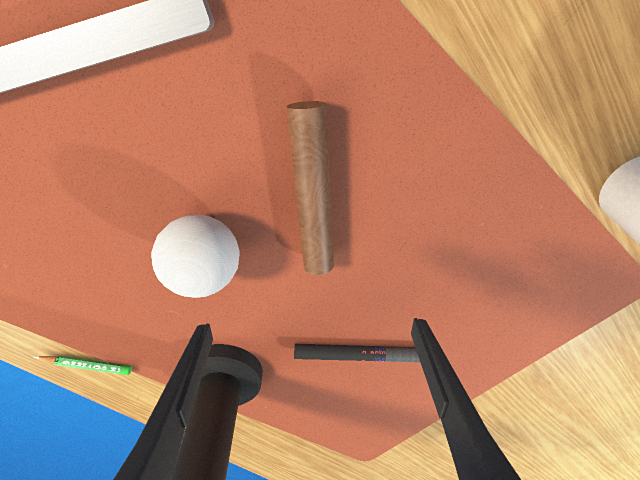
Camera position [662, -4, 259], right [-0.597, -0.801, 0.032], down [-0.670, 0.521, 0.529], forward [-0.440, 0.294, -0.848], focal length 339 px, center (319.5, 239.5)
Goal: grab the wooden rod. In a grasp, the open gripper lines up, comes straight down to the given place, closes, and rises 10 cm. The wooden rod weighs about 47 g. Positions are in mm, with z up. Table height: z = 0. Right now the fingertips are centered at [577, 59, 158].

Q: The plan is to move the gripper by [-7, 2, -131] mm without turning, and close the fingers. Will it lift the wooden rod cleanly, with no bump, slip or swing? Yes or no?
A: No

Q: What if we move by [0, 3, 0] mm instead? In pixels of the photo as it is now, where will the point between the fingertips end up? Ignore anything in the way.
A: [307, 331]

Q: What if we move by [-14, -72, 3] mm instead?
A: [491, 268]
